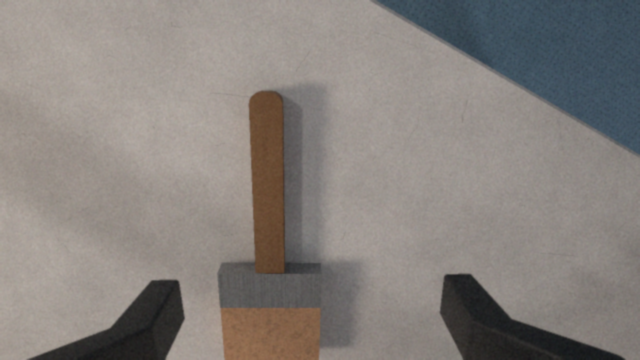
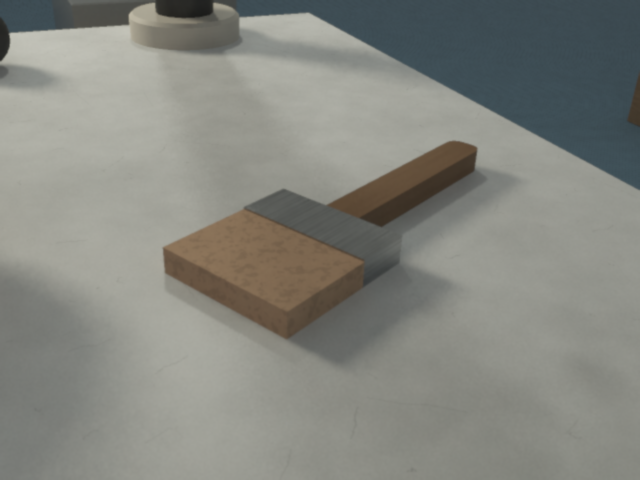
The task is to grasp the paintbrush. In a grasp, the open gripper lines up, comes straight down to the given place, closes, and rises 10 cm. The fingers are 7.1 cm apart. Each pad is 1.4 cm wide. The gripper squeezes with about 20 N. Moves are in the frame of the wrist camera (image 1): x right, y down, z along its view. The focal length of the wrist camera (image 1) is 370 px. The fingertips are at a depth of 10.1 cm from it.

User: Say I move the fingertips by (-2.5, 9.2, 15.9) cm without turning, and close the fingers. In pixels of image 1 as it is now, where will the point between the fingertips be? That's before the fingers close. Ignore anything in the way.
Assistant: (281, 356)

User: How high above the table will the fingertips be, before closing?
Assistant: 0.9 cm

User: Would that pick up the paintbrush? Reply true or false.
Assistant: false

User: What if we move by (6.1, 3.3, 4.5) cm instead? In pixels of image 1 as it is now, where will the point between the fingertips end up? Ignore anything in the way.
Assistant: (470, 345)

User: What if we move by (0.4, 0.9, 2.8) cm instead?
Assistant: (326, 298)

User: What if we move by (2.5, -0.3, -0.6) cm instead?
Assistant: (407, 294)

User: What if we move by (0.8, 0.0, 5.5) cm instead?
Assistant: (333, 256)

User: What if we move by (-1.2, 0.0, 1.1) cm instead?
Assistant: (274, 286)

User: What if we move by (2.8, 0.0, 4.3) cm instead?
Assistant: (385, 262)
